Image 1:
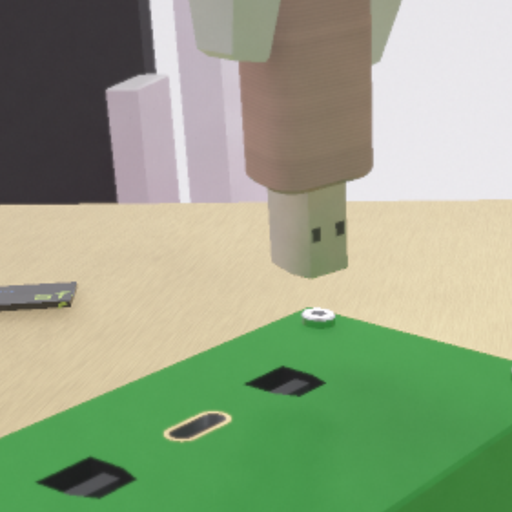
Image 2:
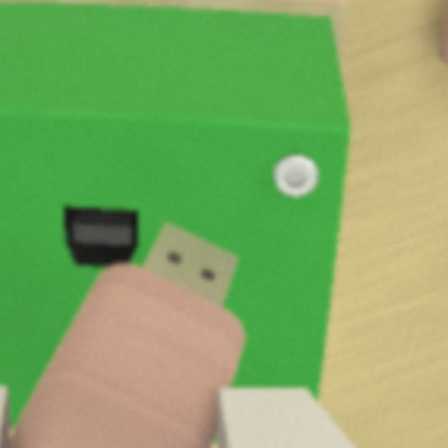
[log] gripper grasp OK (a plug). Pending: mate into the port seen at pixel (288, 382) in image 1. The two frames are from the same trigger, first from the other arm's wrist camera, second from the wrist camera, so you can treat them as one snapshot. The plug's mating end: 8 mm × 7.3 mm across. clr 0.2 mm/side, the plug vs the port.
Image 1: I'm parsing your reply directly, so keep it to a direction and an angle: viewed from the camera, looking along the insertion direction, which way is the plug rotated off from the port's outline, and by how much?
clockwise 21.9°

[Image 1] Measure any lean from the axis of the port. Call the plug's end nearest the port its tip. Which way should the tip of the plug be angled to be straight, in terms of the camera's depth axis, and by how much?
Toward the camera, 6.9°

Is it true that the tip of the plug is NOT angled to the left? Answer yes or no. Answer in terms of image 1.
yes

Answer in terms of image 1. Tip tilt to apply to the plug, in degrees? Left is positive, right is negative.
+4.3°

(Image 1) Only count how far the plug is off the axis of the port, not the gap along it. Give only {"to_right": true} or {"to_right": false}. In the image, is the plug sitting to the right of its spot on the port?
{"to_right": true}

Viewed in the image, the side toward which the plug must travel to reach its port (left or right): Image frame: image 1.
Left

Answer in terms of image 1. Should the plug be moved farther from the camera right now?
No

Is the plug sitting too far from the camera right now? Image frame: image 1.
Yes
